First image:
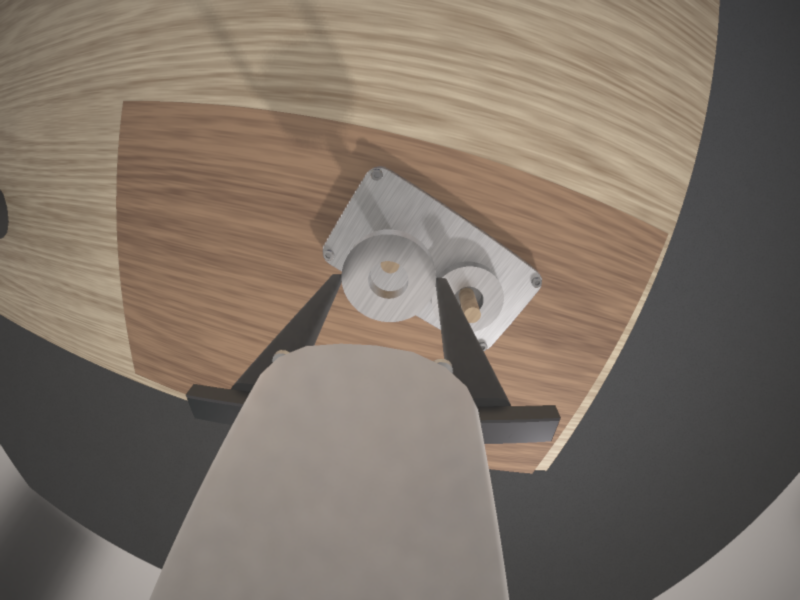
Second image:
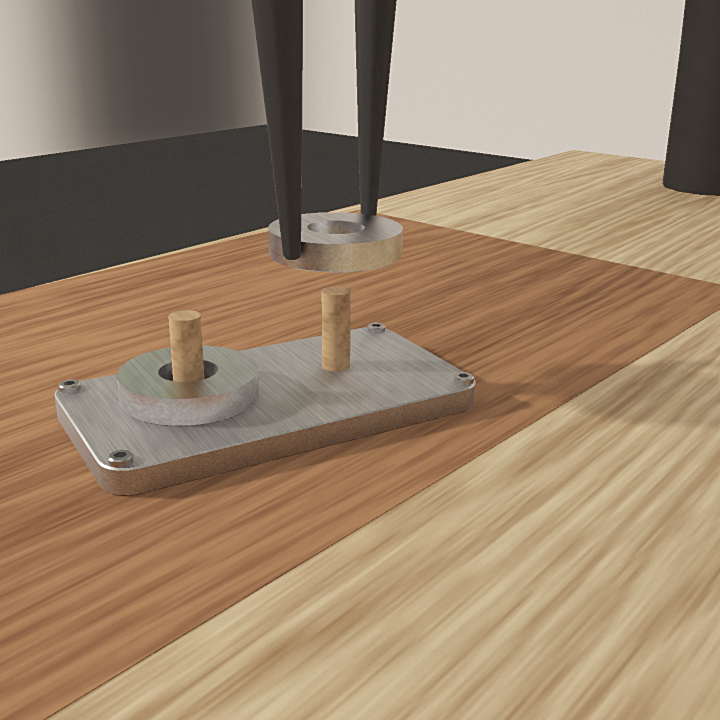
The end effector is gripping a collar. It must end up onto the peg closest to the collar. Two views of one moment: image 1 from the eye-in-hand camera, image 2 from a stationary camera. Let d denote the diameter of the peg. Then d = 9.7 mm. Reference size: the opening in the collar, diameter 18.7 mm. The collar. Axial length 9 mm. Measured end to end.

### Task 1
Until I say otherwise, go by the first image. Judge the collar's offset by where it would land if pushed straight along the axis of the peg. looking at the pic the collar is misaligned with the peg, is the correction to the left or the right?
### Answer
to the left
